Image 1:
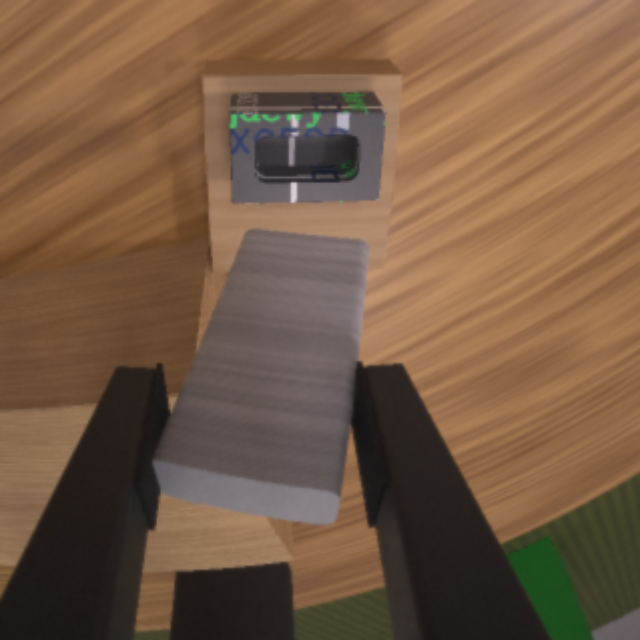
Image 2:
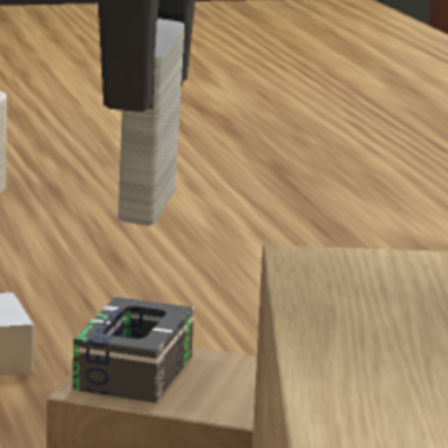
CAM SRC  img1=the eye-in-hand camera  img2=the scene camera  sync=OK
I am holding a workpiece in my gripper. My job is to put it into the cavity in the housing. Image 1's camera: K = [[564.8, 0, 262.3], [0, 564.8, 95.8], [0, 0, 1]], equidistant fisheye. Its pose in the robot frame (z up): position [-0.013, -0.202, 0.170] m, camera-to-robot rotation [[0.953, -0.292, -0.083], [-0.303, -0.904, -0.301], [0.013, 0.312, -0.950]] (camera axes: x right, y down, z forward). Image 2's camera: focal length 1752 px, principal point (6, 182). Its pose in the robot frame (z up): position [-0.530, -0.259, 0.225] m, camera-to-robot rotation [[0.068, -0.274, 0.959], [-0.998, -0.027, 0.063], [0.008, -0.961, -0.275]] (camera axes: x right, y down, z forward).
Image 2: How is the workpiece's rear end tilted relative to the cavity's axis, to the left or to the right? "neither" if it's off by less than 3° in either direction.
neither

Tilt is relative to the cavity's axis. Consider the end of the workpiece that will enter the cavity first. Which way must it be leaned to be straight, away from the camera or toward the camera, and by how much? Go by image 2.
Toward the camera, 13.5°

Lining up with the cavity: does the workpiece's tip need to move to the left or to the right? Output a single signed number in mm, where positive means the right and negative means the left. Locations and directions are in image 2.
-2.4

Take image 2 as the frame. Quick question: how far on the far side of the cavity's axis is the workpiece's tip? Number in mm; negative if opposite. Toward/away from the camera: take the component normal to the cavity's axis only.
-4.5

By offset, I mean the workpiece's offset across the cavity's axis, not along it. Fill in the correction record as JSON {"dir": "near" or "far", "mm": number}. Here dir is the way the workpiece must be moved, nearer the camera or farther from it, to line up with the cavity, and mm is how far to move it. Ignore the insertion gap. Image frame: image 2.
{"dir": "far", "mm": 4.5}

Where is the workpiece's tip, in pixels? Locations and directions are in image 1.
(305, 256)

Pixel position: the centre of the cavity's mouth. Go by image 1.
(307, 159)

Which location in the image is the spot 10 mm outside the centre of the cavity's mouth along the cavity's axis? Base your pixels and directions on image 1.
(311, 176)

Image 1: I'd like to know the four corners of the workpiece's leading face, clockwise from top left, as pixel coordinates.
(243, 227), (370, 240), (365, 282), (245, 269)

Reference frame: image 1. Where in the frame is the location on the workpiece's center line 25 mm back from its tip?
(283, 345)

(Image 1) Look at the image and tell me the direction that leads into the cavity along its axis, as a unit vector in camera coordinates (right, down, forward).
[-0.01, -0.31, 0.95]

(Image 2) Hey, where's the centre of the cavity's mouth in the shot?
(135, 322)

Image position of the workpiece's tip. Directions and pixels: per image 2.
(146, 203)

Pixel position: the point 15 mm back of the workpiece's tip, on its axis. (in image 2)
(148, 159)

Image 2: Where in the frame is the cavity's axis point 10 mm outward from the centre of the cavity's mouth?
(135, 291)

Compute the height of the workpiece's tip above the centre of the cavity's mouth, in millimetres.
39.6

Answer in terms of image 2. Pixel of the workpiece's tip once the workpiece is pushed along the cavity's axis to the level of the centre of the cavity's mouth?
(142, 327)

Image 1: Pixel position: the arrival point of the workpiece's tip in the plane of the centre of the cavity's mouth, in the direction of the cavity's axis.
(293, 171)

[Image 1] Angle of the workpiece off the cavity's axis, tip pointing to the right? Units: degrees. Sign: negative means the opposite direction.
+13.3

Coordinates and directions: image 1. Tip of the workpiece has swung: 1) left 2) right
2
